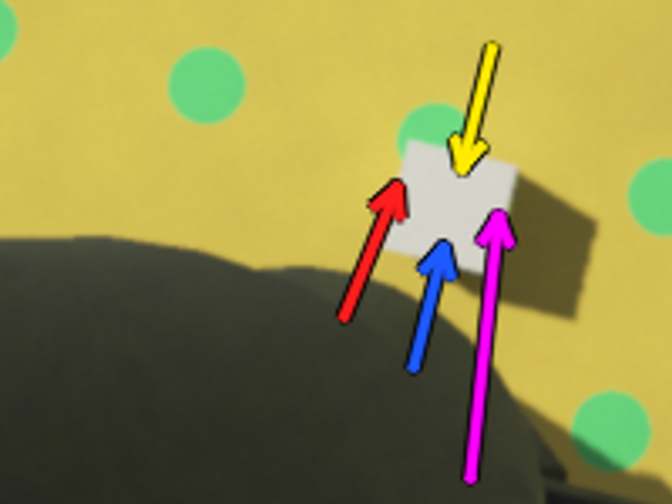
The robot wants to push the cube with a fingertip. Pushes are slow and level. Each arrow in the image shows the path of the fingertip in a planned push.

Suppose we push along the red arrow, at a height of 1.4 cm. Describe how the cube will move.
It slides, and turns clockwise by about 45° (seen from above).
